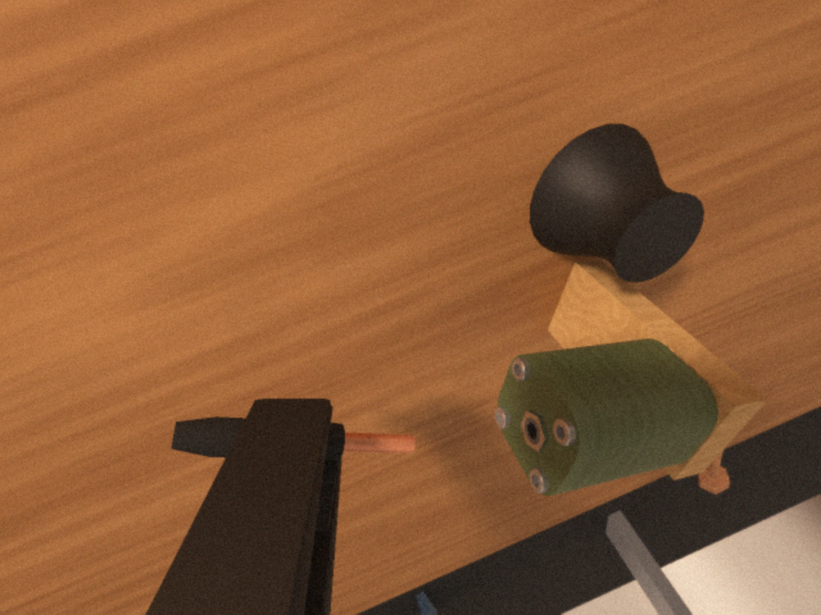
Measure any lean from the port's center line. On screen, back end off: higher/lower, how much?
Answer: Higher, 11°
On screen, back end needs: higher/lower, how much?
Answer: Lower, 11°
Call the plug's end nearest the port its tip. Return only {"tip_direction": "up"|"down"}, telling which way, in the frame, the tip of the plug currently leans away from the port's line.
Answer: {"tip_direction": "down"}
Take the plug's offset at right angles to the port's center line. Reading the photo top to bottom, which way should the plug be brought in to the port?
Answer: Toward the bottom
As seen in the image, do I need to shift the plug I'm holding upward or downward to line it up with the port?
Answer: downward
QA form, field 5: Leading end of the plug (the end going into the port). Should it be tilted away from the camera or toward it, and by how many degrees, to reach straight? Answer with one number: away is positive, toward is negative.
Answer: -10°
